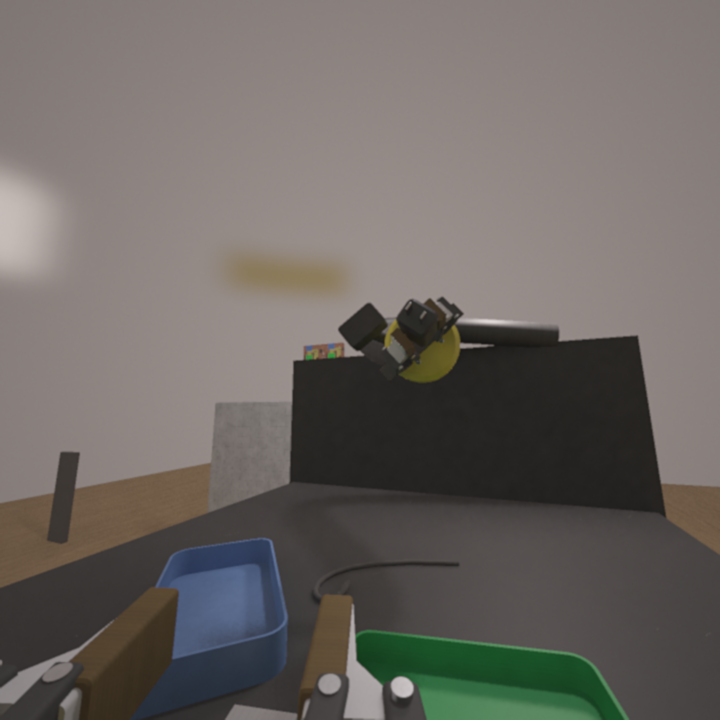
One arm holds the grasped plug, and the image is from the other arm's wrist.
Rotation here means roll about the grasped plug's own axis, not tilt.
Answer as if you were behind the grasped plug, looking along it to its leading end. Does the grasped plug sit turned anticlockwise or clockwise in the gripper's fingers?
clockwise
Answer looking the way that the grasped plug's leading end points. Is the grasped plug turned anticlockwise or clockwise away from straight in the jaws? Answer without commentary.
clockwise
